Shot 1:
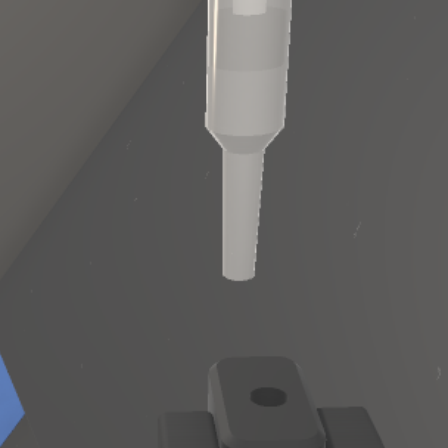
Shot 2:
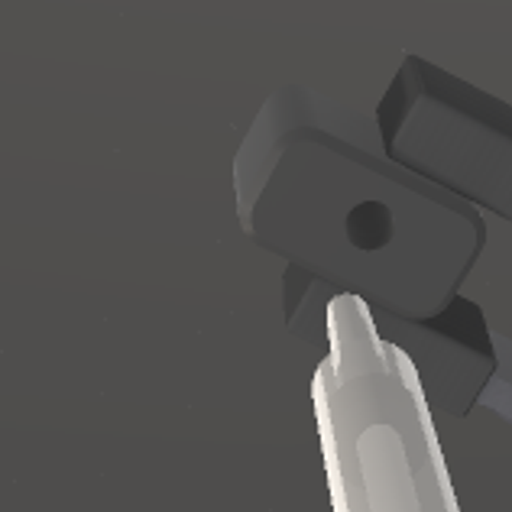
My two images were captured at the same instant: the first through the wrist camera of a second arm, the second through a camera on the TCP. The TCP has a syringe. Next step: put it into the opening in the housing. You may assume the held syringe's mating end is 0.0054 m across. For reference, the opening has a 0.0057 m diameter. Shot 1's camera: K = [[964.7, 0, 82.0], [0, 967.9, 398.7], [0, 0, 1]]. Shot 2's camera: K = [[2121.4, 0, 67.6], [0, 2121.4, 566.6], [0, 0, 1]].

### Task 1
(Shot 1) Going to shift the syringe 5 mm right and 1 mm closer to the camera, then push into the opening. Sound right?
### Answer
Yes. It's already straight, so go ahead.
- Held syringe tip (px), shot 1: [238, 274]
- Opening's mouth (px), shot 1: [268, 396]
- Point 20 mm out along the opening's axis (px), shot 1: [276, 271]
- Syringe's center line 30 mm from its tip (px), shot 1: [247, 50]
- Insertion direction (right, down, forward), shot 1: [0.05, 0.86, 0.51]
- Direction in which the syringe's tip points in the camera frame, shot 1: [0.05, 0.86, 0.51]
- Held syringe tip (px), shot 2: [347, 313]
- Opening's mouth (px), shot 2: [370, 225]
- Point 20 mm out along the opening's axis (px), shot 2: [388, 285]
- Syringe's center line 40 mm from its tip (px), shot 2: [385, 469]
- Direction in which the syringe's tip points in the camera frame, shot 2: [0.03, -0.45, 0.89]
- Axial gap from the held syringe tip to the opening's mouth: 19 mm
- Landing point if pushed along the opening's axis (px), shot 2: [333, 255]
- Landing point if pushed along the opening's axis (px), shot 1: [234, 391]
